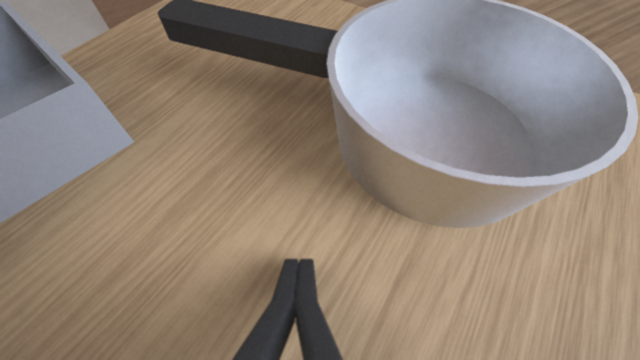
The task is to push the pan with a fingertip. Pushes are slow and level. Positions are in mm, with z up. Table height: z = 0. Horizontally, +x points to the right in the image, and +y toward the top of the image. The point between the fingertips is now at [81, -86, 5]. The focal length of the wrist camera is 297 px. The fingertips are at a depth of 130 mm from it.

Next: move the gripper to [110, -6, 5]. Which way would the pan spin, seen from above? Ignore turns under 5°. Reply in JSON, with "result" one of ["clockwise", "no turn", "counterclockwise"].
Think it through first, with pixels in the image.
The push goes from [299, 270] to [353, 133].
In the image, it goes mostly up.
The center of mass is at [432, 112]. Projected to the push's height, it's at [424, 129].
The push's line passes left of the center of mass.
Pushing up, left of the center of mass, turns it clockwise.
Answer: {"result": "clockwise"}

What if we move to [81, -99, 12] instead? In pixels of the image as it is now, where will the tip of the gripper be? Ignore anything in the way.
[296, 298]
